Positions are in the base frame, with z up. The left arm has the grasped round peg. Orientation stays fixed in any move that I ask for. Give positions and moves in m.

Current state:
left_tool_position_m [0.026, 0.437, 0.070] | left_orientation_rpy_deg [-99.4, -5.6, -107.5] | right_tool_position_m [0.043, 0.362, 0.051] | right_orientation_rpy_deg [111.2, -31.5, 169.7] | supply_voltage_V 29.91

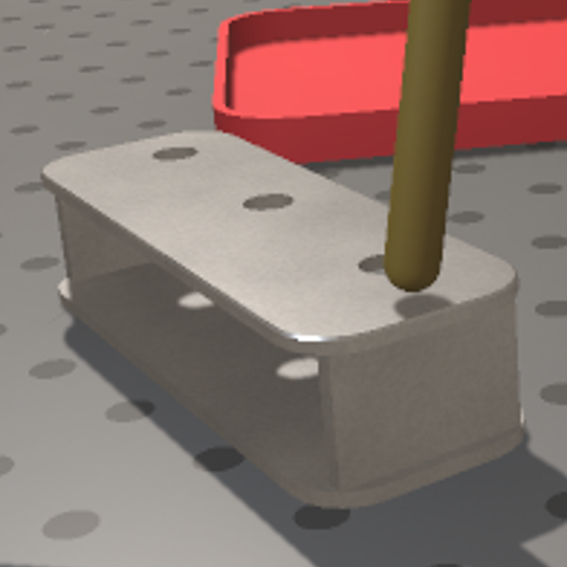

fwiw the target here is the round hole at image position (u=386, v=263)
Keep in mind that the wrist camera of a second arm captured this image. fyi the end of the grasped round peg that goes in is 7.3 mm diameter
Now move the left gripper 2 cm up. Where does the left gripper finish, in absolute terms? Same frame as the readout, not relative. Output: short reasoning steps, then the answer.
Now at [0.026, 0.437, 0.070]
Move by [0.000, 0.000, 0.020]
x: 0.026 + 0.000 = 0.026
y: 0.437 + 0.000 = 0.437
z: 0.070 + 0.020 = 0.090
=> [0.026, 0.437, 0.090]
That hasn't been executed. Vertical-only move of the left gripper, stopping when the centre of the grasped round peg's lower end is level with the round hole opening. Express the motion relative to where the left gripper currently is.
[0.000, 0.000, -0.001]
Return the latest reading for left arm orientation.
[-99.4, -5.6, -107.5]
